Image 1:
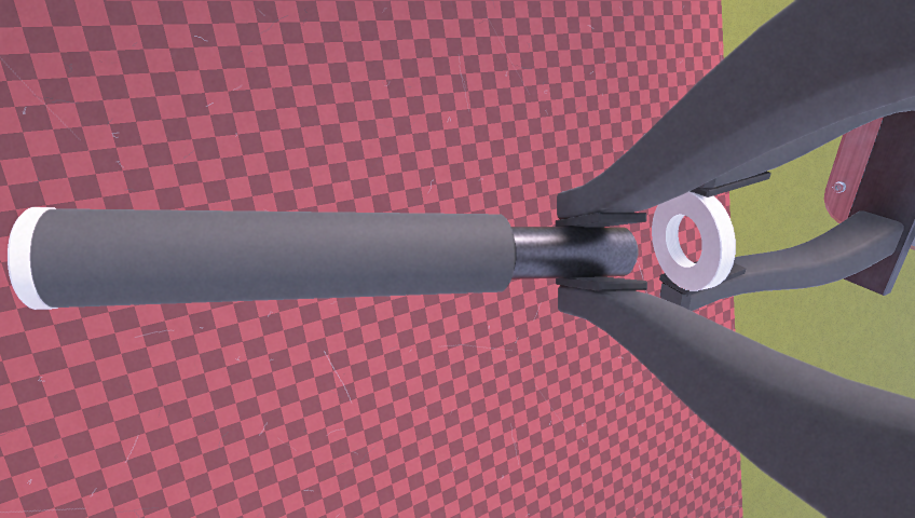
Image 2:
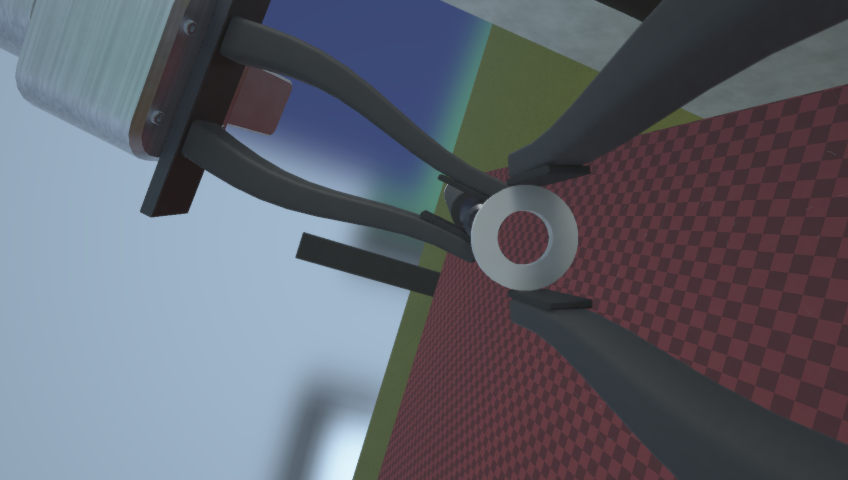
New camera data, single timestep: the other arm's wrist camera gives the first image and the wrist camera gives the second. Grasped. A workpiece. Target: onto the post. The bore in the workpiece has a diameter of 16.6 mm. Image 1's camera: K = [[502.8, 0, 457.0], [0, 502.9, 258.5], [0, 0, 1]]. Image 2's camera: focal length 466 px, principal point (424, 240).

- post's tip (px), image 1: (625, 251)
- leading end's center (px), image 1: (682, 240)
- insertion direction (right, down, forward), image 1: [-0.96, 0.01, -0.29]
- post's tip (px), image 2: (482, 223)
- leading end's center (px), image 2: (521, 237)
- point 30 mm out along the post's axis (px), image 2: (494, 236)
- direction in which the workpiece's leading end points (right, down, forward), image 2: [0.00, 0.00, 1.00]
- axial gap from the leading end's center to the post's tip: 26.5 mm
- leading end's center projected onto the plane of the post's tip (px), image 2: (507, 225)
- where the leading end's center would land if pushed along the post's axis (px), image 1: (608, 241)

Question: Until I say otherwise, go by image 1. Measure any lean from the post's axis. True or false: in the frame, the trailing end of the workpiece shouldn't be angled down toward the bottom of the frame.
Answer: False

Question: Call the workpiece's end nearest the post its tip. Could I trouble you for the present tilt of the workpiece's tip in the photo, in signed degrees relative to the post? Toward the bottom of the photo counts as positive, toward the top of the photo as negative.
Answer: +9°

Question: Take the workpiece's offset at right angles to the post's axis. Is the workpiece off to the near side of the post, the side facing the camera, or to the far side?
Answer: far

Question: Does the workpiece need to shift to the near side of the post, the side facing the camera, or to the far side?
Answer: near

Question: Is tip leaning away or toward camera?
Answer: away

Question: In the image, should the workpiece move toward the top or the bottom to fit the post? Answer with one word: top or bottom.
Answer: bottom

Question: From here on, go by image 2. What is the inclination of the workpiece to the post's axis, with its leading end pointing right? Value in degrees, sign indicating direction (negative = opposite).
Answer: -1

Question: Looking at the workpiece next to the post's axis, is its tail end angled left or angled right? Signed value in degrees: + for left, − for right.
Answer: -1
